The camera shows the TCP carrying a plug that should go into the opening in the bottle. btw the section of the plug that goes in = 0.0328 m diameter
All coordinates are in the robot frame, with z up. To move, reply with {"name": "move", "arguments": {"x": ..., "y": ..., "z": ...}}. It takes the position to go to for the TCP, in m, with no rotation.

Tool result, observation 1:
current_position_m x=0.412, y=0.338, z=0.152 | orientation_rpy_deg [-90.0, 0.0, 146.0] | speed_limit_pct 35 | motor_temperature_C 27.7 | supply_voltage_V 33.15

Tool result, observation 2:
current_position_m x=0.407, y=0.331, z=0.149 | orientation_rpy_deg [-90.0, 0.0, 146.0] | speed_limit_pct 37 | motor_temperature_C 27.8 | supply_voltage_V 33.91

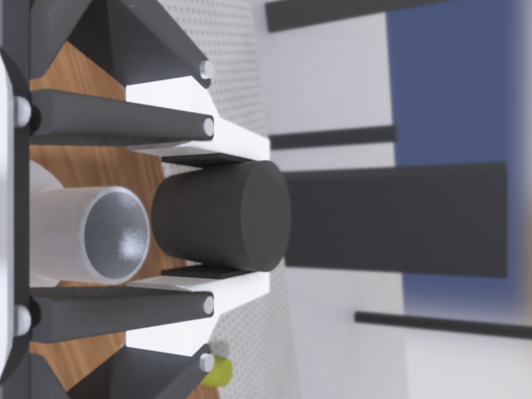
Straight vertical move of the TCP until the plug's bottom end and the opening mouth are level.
{"name": "move", "arguments": {"x": 0.407, "y": 0.331, "z": 0.118}}

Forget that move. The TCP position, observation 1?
x=0.412, y=0.338, z=0.152

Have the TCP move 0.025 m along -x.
{"name": "move", "arguments": {"x": 0.382, "y": 0.331, "z": 0.149}}
